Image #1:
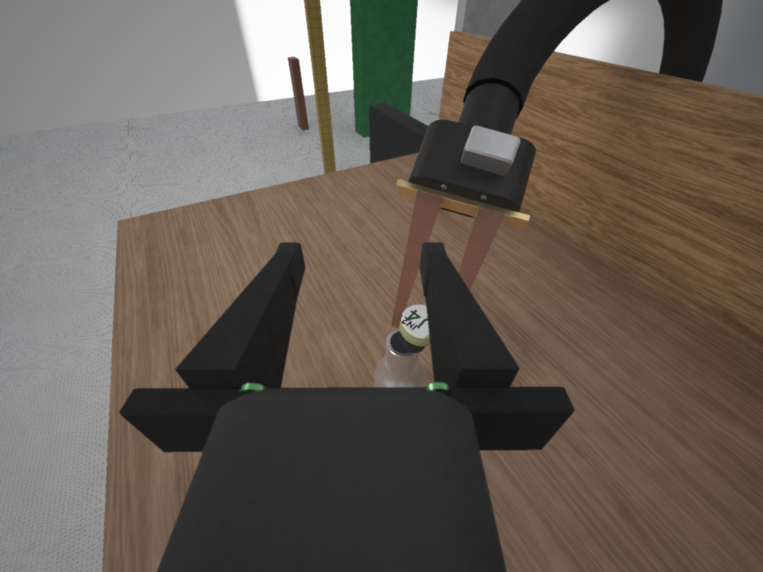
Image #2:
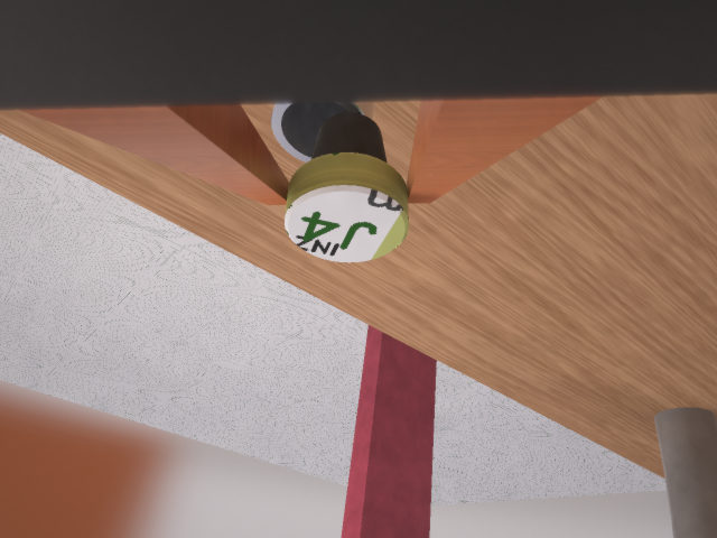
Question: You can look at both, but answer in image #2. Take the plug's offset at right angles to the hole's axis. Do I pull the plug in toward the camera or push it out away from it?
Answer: Push it out away from the camera, 2.4 mm.
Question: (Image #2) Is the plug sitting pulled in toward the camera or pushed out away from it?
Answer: Pulled in toward the camera, 2.4 mm.
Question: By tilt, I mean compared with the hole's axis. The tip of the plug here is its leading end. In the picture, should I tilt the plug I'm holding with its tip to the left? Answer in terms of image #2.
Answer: No
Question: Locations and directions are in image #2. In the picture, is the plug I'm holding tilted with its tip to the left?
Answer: Yes
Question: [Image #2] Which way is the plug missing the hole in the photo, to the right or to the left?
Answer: It's missing it to the right.
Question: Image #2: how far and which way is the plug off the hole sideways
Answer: 9.3 mm right
